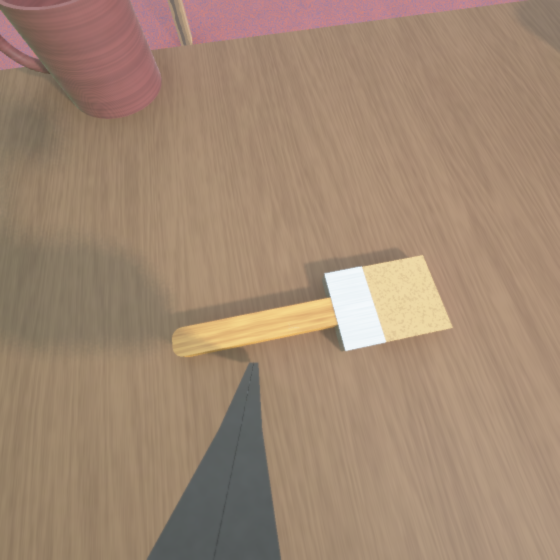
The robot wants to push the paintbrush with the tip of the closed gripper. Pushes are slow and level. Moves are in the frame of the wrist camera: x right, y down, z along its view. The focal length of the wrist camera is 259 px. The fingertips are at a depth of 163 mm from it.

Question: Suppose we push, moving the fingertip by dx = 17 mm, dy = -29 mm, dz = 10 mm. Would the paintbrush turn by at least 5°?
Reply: Yes

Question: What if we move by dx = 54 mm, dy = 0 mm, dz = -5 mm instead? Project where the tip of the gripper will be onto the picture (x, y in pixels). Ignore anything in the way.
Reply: [341, 369]

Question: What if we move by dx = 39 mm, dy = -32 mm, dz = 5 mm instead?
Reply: [315, 313]
